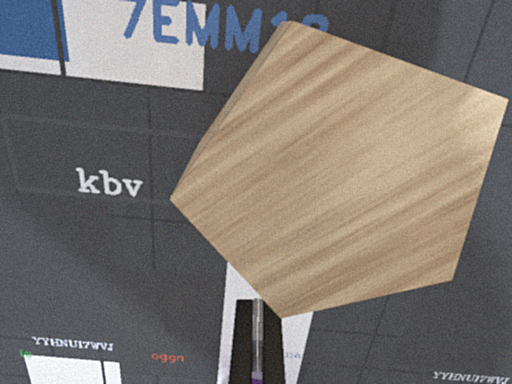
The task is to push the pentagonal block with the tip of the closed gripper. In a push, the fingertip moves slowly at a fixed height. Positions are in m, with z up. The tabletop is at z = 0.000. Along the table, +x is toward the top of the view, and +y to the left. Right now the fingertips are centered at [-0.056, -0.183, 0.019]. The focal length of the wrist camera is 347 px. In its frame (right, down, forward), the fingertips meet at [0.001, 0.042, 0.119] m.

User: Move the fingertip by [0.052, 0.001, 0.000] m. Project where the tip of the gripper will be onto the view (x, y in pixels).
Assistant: [254, 175]

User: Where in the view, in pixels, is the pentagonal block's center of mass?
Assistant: [323, 166]

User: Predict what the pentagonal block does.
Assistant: It slides, and turns clockwise by about 25° (seen from above).

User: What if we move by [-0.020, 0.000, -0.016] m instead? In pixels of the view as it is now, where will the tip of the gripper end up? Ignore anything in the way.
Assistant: [258, 321]

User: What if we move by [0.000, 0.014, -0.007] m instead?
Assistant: [220, 299]

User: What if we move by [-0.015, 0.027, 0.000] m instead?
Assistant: [184, 344]
